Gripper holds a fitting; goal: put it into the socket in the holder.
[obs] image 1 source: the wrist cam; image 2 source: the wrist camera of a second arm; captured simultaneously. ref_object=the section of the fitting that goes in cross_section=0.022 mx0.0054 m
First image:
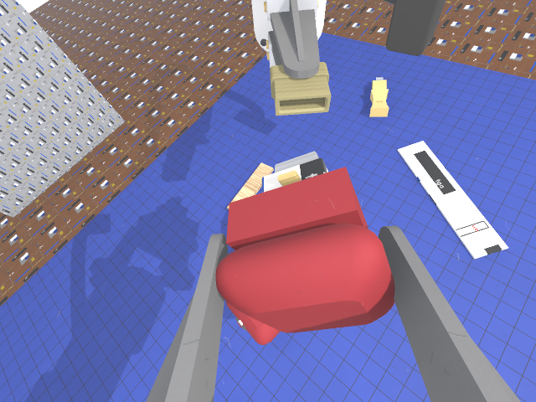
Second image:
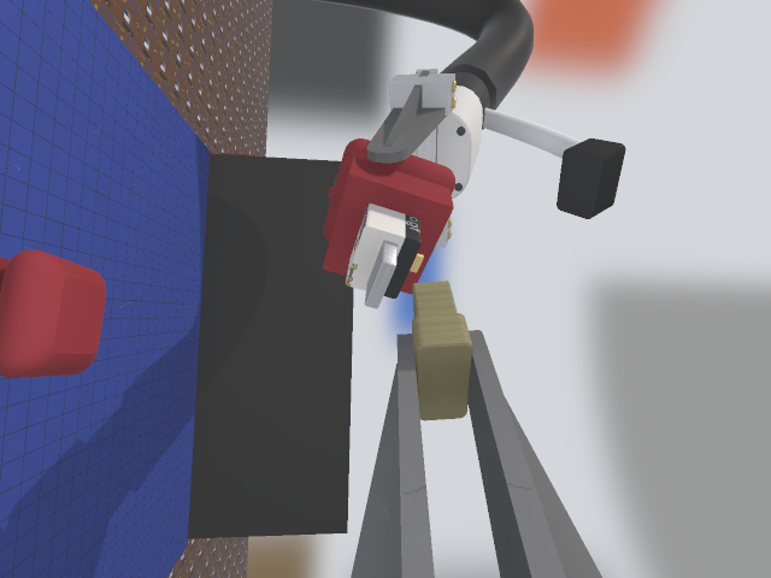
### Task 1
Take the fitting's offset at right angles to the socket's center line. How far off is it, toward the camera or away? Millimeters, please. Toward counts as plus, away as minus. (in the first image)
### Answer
-14.7 mm
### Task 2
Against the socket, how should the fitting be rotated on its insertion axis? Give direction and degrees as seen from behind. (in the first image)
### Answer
Clockwise 22°
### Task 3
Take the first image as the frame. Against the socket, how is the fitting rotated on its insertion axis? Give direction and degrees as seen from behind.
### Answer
Anticlockwise 22°
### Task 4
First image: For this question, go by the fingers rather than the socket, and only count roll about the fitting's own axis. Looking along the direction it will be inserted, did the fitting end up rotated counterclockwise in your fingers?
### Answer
Yes
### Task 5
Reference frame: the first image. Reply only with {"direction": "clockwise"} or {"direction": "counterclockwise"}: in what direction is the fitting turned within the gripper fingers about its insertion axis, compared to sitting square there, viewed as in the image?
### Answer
{"direction": "counterclockwise"}
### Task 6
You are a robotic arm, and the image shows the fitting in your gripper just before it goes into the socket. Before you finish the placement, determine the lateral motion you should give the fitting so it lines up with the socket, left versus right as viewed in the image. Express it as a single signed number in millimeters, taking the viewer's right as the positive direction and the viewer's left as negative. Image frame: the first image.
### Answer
+6.9 mm
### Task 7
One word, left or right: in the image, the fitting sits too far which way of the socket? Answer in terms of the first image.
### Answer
left
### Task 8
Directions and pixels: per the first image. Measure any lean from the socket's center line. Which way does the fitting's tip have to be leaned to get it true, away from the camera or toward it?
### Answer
Toward
